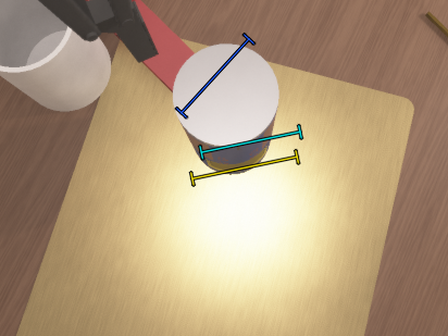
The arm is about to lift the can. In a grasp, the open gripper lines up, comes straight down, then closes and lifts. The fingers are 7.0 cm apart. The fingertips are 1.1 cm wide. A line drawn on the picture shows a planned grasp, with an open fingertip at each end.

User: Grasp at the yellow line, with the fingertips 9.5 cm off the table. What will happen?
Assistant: The fingers miss it, and close on air.
